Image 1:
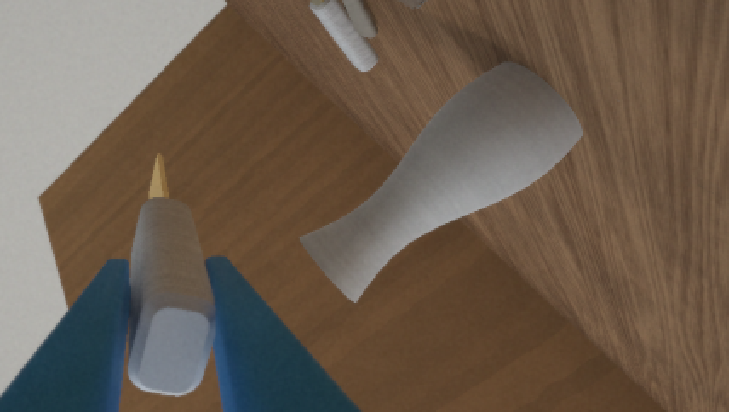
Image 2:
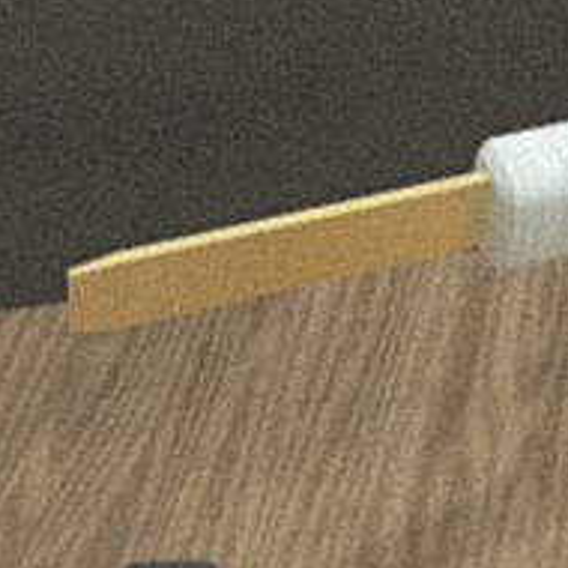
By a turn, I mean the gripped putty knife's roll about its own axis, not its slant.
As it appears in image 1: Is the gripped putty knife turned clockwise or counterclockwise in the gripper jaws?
clockwise
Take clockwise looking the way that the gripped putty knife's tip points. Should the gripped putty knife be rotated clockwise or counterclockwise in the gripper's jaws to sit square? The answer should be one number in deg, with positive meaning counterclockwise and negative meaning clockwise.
+14
